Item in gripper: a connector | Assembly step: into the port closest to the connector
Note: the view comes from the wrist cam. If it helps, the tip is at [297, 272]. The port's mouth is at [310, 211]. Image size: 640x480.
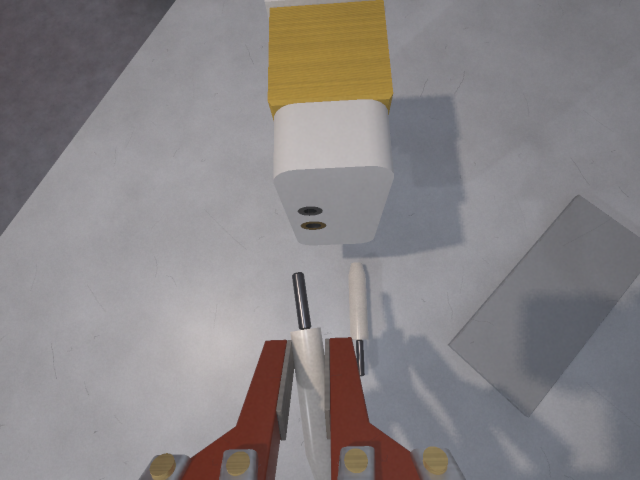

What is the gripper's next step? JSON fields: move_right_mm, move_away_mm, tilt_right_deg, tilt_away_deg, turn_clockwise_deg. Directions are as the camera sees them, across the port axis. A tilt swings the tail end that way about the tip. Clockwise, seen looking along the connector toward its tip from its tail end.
{"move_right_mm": 4.5, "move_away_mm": -0.1, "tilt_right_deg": -7, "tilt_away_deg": -2, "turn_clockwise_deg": 0}
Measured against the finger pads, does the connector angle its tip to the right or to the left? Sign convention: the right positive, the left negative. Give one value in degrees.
-6
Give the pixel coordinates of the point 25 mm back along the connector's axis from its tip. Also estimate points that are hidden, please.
[308, 352]
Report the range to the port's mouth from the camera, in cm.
11.9 cm
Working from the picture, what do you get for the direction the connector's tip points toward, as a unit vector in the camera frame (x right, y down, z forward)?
[-0.15, -0.96, 0.24]
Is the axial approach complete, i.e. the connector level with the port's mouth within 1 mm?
no
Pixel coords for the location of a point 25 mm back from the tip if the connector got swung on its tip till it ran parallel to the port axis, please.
[298, 353]
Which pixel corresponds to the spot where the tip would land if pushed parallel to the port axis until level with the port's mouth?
[297, 211]
